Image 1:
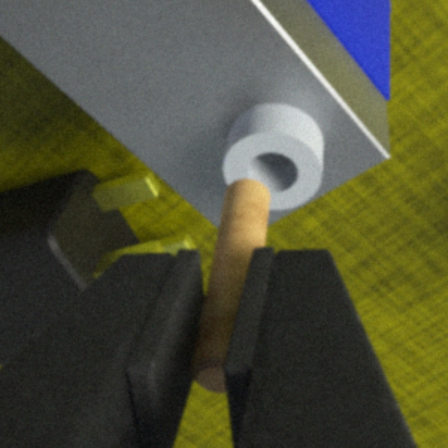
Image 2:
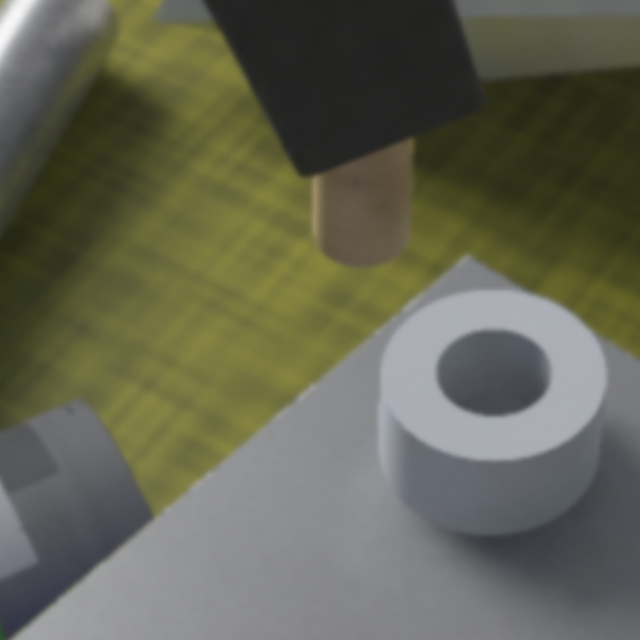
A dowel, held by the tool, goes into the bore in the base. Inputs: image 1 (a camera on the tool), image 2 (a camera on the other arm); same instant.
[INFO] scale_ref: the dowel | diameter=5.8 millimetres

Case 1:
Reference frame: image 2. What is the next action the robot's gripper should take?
Move the dowel 8.7 mm to the right and 3.7 mm further from the camera. Then push it straight in.
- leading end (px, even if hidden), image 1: (248, 192)
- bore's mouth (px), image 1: (272, 172)
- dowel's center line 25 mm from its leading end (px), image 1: (224, 344)
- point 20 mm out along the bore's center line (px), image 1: (262, 264)
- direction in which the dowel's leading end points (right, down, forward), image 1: [-0.02, -0.68, 0.74]
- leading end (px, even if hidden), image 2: (361, 241)
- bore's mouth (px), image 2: (494, 372)
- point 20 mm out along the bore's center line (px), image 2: (506, 156)
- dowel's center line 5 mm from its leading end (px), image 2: (362, 183)
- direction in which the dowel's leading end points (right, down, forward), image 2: [-0.11, 0.78, 0.62]
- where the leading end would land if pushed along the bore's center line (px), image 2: (361, 414)
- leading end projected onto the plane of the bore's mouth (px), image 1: (258, 122)

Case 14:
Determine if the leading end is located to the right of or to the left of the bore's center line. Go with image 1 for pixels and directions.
left

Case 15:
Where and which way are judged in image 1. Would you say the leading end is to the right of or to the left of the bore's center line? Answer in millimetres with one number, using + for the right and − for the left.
-3.0
